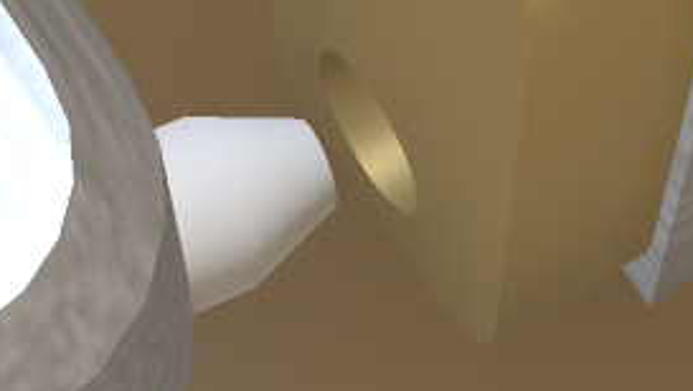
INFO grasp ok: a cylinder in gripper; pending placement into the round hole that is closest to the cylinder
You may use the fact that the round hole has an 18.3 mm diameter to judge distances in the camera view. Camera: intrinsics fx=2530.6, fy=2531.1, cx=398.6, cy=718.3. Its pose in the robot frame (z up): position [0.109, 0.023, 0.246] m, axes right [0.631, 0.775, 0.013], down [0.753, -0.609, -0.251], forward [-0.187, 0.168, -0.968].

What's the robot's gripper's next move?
Swing the cylinder's back end 7.2° down in the image, pivoting on its leading end. Then slide it straight in.
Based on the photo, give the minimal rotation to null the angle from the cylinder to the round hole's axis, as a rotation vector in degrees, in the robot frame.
[3, 0, 7]
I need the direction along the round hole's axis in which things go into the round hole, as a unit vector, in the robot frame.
[0.11, 0.99, 0.00]
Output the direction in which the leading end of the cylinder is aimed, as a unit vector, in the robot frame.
[0.23, 0.97, -0.06]
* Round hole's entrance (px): [368, 133]
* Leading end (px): [316, 163]
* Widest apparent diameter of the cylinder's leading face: 95 px
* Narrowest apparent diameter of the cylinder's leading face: 21 px
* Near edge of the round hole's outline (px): [388, 121]
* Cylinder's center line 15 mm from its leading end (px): [179, 219]
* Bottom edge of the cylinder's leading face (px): [334, 207]
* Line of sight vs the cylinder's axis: 76.7°
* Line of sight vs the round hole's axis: 75.6°
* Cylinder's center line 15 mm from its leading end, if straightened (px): [187, 237]
